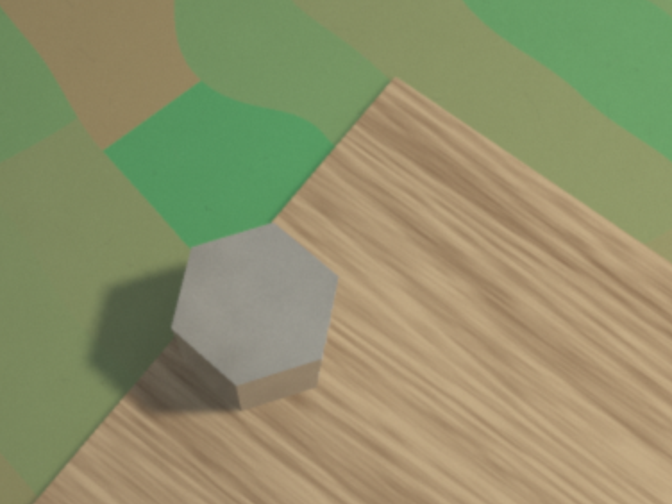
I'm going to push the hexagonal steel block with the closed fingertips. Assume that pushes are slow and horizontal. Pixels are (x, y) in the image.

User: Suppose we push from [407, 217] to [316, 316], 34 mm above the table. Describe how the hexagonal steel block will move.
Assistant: It slides, and turns clockwise by about 25° (seen from above).
